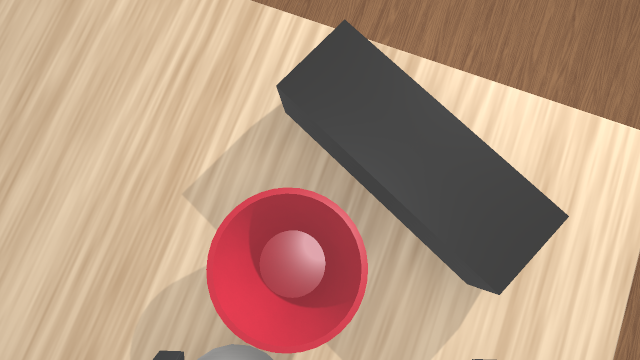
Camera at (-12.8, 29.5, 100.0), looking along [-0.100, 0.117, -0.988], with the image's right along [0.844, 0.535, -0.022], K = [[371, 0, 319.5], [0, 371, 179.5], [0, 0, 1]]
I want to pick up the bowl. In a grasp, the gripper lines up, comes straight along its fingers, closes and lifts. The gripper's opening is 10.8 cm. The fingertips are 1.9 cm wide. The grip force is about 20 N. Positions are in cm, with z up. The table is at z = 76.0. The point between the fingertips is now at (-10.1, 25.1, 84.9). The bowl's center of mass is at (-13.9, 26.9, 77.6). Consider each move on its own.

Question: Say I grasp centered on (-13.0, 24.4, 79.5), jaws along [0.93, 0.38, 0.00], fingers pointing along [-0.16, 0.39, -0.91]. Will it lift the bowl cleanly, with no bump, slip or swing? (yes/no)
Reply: no

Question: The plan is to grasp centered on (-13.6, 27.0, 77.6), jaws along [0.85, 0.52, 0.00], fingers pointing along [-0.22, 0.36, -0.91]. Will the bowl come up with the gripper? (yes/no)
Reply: yes

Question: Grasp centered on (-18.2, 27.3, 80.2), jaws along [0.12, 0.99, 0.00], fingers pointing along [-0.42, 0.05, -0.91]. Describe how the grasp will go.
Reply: The fingers miss it, and close on air.

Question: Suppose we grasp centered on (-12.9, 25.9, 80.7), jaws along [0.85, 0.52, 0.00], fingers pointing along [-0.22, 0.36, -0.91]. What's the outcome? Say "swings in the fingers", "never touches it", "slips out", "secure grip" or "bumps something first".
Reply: never touches it

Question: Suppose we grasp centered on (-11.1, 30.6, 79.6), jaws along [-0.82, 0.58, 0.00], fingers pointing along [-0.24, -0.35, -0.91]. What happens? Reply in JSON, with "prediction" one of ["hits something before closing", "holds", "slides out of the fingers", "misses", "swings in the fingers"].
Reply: {"prediction": "hits something before closing"}
